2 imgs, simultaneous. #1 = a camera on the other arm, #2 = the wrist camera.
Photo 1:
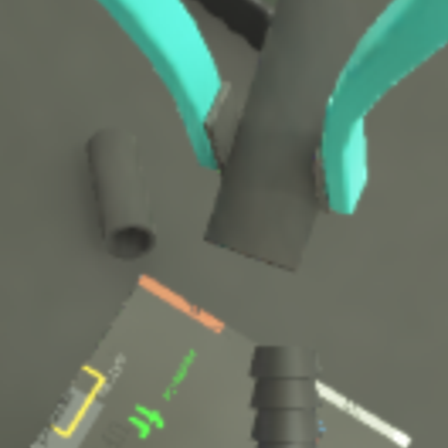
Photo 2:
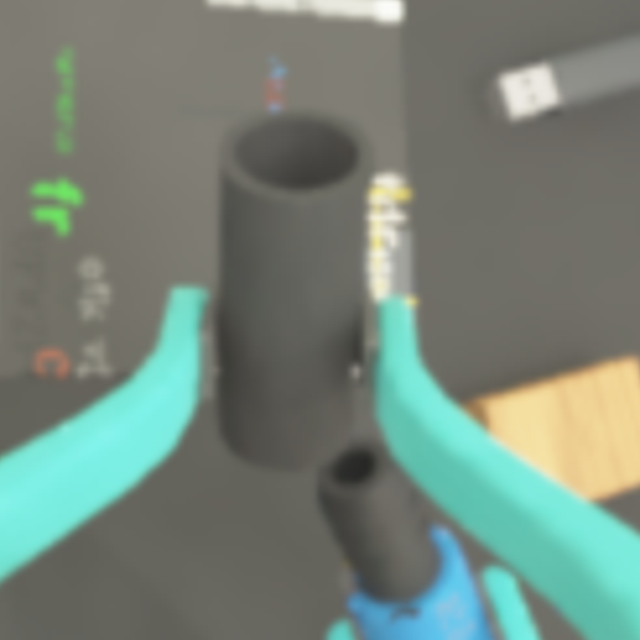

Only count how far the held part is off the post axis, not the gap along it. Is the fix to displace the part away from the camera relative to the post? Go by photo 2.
Yes
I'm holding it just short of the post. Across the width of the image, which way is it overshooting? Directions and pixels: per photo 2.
To the left.
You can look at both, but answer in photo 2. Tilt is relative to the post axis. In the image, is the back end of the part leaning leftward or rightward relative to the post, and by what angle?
Rightward, 20°
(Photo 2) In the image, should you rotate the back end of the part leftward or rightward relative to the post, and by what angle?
Leftward, 20°
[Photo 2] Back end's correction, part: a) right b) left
b
